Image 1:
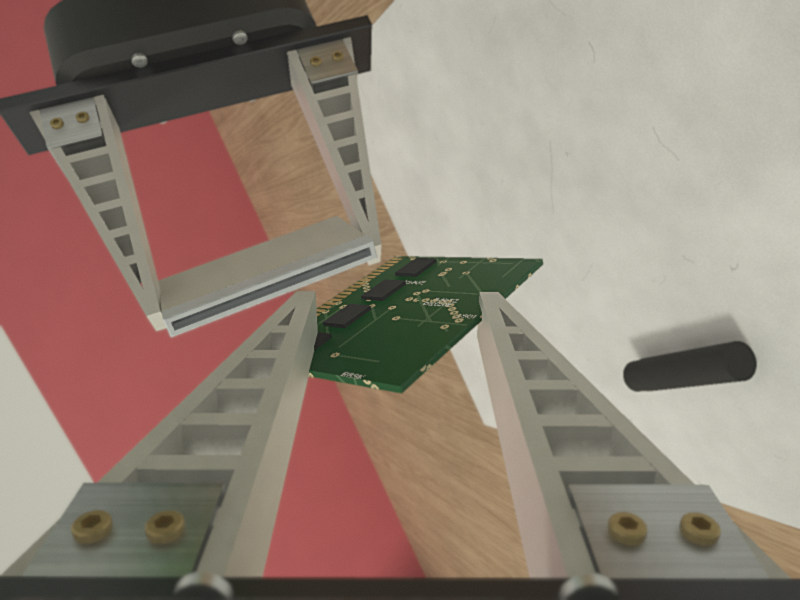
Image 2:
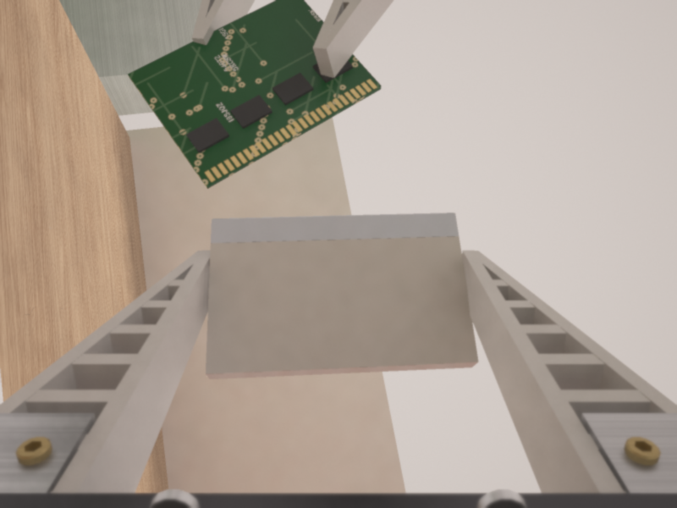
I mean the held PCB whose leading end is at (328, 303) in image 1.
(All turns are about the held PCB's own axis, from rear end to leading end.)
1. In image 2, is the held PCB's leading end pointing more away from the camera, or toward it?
Toward
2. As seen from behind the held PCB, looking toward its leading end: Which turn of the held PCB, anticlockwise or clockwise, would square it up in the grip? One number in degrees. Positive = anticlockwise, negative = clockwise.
-22.1
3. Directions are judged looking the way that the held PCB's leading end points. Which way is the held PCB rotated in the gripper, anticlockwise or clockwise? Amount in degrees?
Anticlockwise, 22.1°
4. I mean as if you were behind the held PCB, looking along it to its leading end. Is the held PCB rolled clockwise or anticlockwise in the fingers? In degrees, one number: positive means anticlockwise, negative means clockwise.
+22.1
